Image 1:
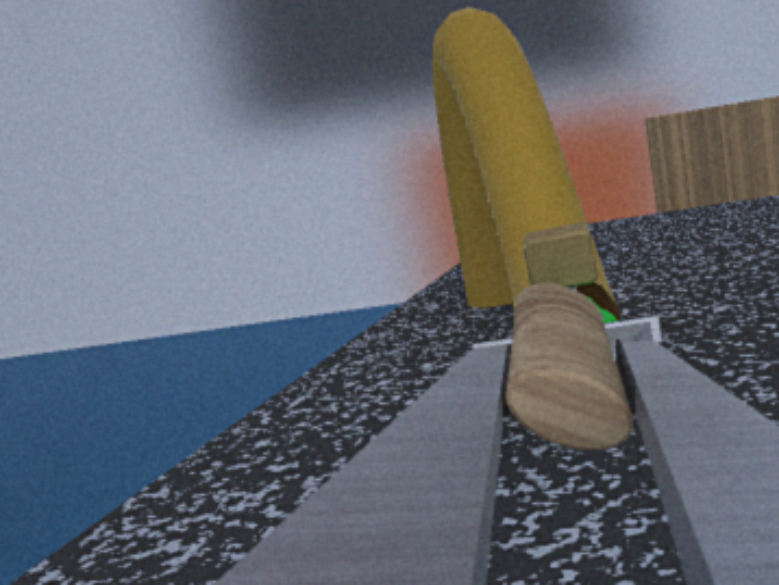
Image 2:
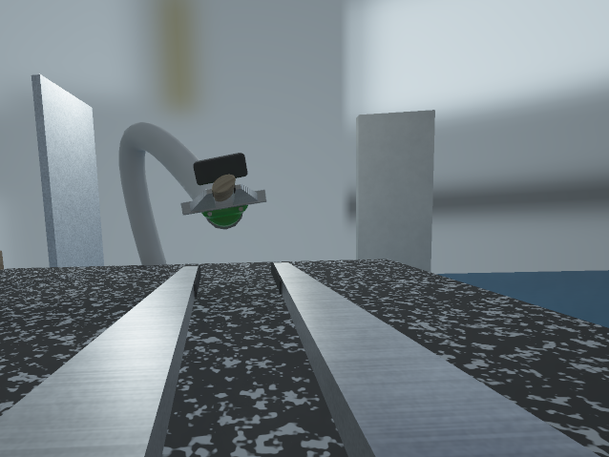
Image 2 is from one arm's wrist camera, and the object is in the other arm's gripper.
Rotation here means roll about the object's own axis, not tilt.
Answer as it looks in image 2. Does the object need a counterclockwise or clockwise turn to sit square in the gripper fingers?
Clockwise

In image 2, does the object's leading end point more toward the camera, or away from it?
Toward
